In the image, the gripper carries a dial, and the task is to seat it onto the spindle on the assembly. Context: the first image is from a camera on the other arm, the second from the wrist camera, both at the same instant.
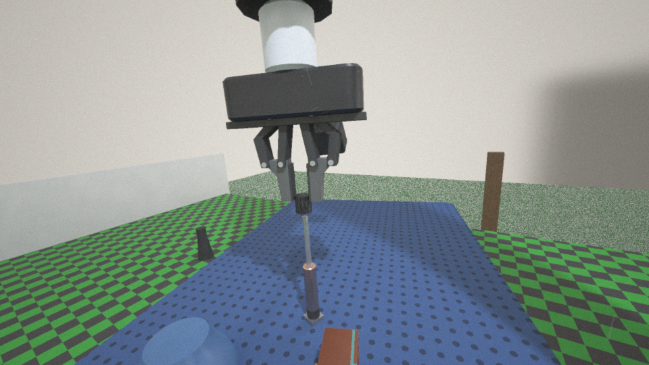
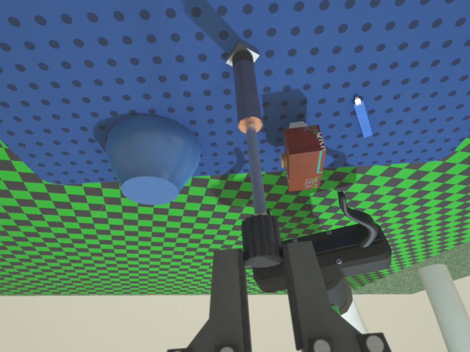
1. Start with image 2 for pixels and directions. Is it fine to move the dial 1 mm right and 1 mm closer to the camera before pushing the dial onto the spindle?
No. That move goes the wrong way. Move the dial 1 mm right and 1 mm farther from the camera. Then slide it straight on.
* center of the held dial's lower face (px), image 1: (304, 211)
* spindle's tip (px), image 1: (304, 216)
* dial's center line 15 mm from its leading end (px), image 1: (302, 195)
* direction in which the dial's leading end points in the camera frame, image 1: [0.06, 0.97, 0.22]
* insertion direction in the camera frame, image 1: [0.06, 0.97, 0.22]
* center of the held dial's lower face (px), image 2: (259, 222)
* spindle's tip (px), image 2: (260, 215)
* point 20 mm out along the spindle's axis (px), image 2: (266, 263)
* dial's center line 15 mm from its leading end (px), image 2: (263, 259)
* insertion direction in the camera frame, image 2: [-0.06, -0.83, 0.56]
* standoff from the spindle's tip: 4 mm
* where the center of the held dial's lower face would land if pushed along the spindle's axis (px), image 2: (258, 214)
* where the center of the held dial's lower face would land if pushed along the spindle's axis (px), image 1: (304, 215)

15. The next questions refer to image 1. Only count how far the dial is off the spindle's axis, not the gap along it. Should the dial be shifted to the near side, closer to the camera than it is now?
Yes
